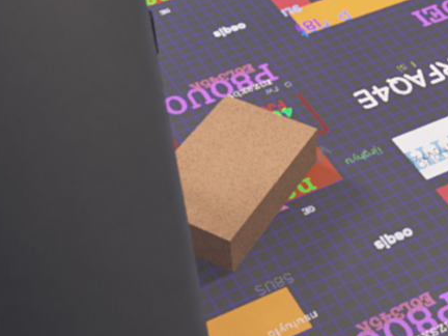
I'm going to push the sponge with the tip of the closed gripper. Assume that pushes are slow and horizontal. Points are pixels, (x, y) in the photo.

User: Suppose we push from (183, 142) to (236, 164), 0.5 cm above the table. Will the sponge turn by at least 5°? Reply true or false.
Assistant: true

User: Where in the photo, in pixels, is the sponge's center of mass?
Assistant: (229, 178)
